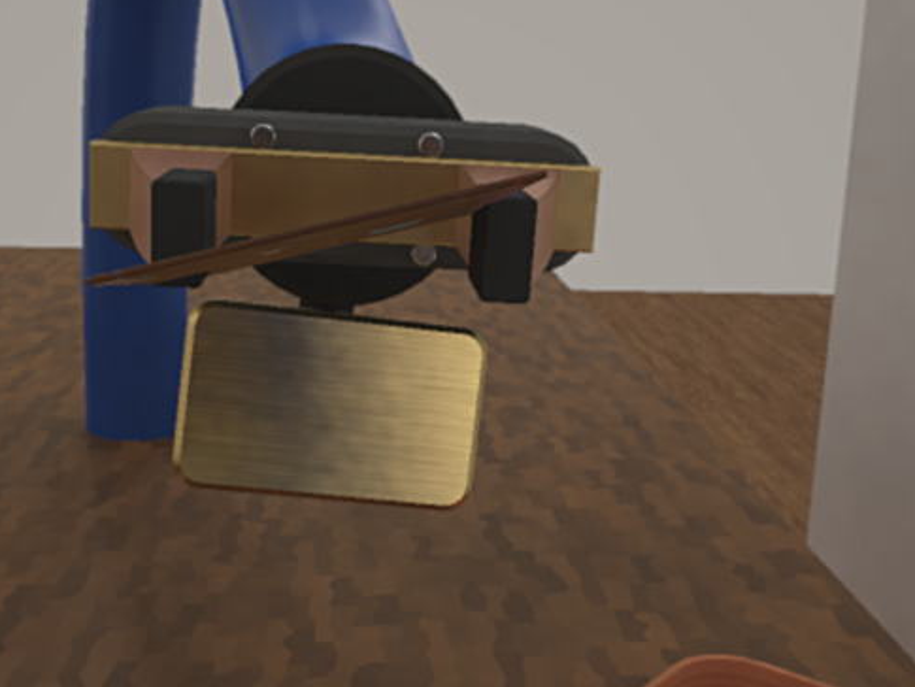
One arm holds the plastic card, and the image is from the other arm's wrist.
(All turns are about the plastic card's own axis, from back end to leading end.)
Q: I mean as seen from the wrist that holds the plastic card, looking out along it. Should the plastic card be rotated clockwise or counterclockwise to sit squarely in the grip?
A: counterclockwise
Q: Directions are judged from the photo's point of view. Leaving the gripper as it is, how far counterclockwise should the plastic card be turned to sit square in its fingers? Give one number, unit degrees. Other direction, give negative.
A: -16
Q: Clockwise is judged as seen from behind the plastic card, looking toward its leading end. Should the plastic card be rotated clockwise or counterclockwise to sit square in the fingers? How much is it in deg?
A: counterclockwise, 16°
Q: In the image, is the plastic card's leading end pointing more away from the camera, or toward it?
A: toward
